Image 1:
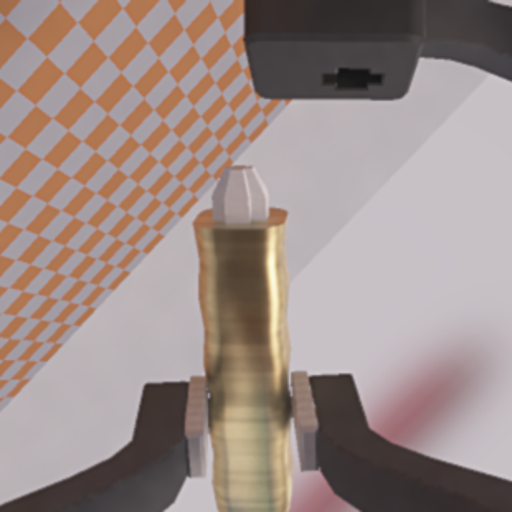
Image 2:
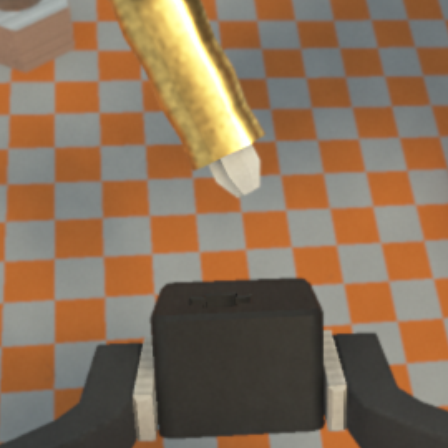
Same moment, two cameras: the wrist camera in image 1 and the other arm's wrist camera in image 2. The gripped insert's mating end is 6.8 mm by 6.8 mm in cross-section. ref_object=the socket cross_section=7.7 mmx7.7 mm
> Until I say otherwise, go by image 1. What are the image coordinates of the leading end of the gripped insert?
(238, 167)
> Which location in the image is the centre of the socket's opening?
(352, 79)
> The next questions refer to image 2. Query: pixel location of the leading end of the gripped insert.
(248, 191)
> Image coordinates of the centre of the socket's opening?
(220, 299)
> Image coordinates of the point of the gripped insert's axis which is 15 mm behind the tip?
(199, 93)
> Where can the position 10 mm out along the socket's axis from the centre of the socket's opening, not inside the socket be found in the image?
(216, 223)
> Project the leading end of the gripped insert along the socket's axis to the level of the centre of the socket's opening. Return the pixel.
(251, 277)
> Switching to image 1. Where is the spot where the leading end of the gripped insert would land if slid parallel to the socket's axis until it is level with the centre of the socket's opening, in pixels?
(239, 66)
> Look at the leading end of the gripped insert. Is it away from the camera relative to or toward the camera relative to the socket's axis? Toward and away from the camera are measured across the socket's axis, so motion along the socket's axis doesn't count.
Toward
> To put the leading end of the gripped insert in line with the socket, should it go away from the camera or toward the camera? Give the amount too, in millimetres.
4.1 mm away
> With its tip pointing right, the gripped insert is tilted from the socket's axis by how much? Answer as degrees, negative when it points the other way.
-1.7
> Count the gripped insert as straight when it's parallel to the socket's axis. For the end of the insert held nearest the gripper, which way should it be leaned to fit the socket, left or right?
left
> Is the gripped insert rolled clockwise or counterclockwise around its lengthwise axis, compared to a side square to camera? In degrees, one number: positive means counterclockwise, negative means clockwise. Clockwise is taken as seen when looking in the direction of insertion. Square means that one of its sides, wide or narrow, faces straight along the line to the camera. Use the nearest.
8.1
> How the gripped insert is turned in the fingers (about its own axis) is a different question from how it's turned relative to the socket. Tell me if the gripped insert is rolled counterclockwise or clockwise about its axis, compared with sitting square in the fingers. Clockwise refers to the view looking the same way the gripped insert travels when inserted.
Counterclockwise
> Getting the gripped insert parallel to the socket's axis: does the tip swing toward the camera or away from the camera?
Away
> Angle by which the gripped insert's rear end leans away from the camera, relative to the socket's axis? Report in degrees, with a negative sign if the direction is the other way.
24.5
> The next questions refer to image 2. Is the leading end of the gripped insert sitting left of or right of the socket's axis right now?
Right
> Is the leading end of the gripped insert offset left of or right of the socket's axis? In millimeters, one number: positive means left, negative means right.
-4.5
